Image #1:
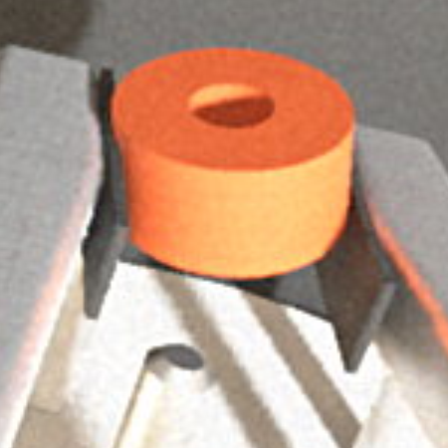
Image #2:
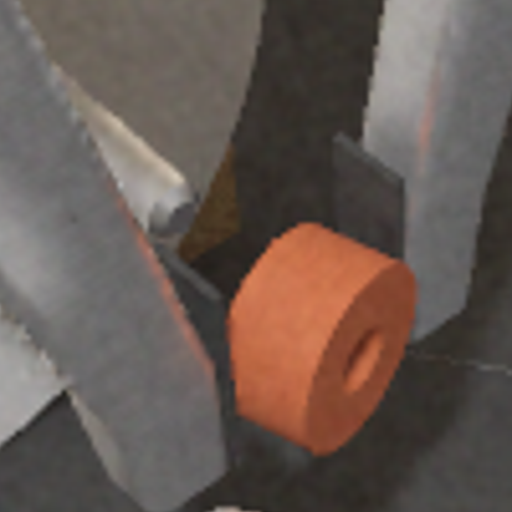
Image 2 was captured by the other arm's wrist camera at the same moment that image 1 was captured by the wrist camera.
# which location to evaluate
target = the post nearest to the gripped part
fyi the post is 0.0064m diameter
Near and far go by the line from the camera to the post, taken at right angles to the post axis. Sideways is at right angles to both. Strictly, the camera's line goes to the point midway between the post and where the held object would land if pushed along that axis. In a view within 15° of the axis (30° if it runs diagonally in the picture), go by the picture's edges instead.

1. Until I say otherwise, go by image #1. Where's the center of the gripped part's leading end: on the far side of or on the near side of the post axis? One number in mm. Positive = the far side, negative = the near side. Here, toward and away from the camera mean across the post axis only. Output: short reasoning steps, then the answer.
Image #1: leading end at (227, 207), post at (183, 356)
Image #2: leading end at (273, 317), post at (181, 218)
Let g be the gap along the axis, d the offset away from image #1's camera, and s the offset to the right in image #1
s ≈ -1.0 mm
In image #1 it looks 13.0 mm out along the axis: 0.82 g + 0.57 d = 13.0
In image #2 it looks 1.3 mm across the axis (down is positive): 0.72 d + 0.69 s = 1.3
Solving: g = 13.9 mm, d = 2.8 mm
Answer: 2.8
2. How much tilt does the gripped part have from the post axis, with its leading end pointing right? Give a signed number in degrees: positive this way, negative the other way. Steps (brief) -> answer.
Leading end at (227, 207)
10 mm back along its center line: (231, 107)
If it were straight, that would be at (264, 108)
The difference has a component of 31.5 px left
At about 12.16 px/mm, that's 31.5 / 12.16 = 2.6 mm
Its rear end leans asin(2.6 / 10) = 15° that way, so its leading end points right
Answer: 15
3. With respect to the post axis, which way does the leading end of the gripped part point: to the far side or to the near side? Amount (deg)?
Far side, 7 degrees
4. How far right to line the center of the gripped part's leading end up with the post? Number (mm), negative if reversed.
1.0
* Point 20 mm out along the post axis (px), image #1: (255, 166)
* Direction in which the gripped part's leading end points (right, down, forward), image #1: [0.03, 0.91, 0.41]
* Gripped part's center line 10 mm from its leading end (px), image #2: (361, 359)
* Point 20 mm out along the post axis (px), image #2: (313, 335)
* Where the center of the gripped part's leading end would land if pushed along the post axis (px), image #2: (184, 237)
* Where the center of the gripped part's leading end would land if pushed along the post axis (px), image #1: (179, 336)
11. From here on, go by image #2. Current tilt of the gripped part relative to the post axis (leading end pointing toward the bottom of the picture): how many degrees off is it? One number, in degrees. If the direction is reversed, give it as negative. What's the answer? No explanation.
15
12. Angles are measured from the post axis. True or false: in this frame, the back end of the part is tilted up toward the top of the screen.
True
